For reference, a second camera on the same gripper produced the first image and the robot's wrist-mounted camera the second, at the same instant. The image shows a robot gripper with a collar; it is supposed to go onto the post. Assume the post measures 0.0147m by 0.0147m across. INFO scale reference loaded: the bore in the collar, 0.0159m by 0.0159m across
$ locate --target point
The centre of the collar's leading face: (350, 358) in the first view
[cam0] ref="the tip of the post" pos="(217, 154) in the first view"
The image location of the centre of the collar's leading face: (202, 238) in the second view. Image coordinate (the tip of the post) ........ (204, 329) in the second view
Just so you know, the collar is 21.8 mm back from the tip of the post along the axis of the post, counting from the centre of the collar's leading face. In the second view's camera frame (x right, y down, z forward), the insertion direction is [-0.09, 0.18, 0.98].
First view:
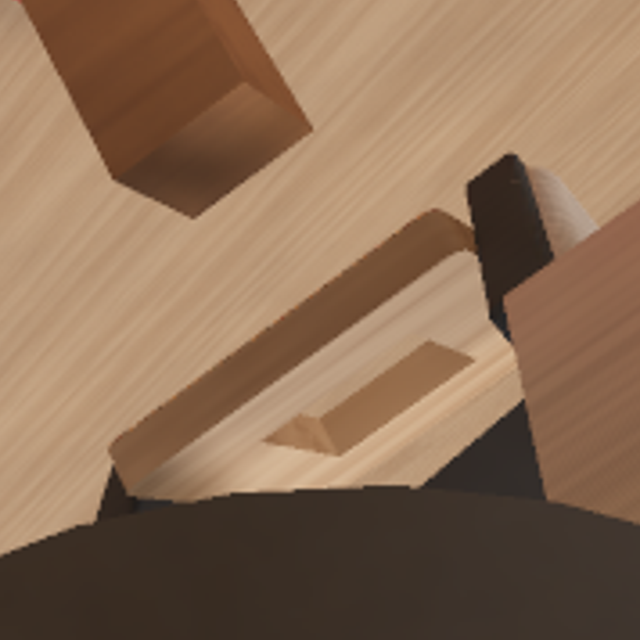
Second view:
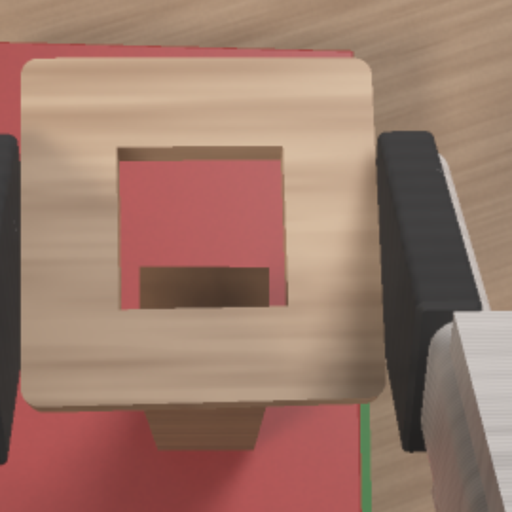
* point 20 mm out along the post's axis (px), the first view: (318, 333)
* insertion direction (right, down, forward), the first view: [-0.47, -0.77, 0.43]
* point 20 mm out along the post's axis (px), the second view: (203, 289)
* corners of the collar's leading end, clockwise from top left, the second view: (26, 75), (365, 74), (381, 404), (27, 413)
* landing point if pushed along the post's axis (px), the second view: (203, 289)
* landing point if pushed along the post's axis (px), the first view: (242, 167)

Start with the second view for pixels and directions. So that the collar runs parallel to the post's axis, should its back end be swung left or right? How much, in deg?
0°

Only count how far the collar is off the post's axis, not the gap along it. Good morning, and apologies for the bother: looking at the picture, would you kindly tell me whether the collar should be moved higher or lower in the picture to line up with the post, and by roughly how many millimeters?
Lower, by 5 mm

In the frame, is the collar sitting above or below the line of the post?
Above

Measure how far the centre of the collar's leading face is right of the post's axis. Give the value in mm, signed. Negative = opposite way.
0

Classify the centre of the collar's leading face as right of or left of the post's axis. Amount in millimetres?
0 mm

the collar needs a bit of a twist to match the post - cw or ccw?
cw

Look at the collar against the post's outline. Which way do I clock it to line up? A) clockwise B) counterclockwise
A
